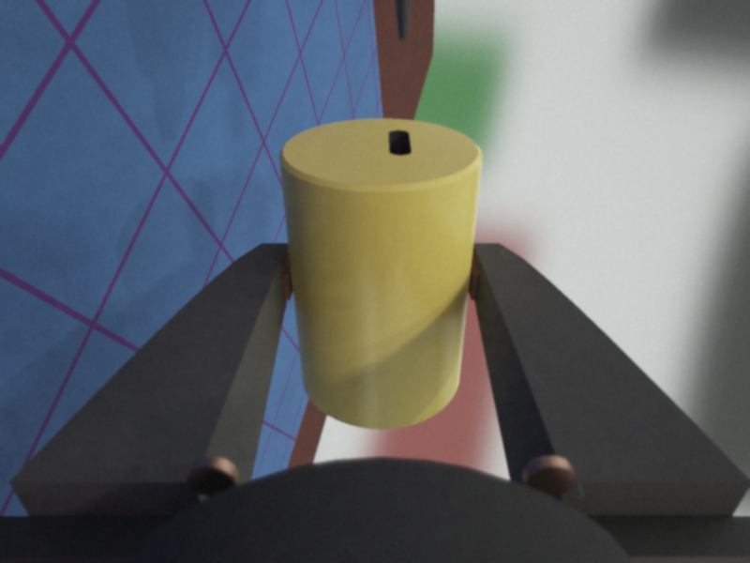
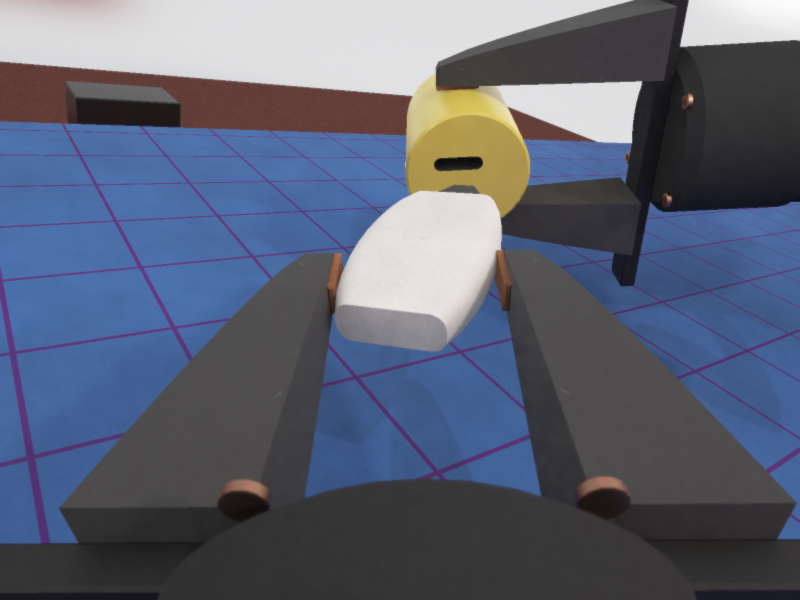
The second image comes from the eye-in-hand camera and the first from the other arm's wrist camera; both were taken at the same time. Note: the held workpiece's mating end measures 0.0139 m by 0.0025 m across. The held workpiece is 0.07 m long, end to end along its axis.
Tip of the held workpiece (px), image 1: (402, 40)
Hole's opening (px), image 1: (399, 142)
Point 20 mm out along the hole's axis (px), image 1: (401, 37)
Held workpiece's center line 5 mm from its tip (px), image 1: (403, 11)
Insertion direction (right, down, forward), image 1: [0.00, 0.84, 0.54]
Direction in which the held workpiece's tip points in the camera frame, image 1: [0.00, 0.96, 0.28]
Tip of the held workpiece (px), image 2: (463, 187)
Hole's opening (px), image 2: (458, 163)
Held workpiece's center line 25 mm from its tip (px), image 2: (443, 225)
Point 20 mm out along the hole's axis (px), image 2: (462, 188)
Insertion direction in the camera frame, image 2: [0.01, -0.55, 0.83]
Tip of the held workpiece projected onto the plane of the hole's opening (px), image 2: (459, 163)
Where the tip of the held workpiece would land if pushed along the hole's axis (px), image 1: (400, 142)
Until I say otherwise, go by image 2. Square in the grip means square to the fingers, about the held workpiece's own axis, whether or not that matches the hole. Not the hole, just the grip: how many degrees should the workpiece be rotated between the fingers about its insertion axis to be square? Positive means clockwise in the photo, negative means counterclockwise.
3°
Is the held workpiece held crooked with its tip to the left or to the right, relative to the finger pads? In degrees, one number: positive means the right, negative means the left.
16
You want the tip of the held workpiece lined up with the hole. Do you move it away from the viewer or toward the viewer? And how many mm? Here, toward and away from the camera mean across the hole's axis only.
0.2 mm away
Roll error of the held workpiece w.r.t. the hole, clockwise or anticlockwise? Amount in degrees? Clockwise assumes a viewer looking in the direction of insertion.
1° anticlockwise
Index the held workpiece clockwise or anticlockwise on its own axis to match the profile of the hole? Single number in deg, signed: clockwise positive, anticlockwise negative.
1
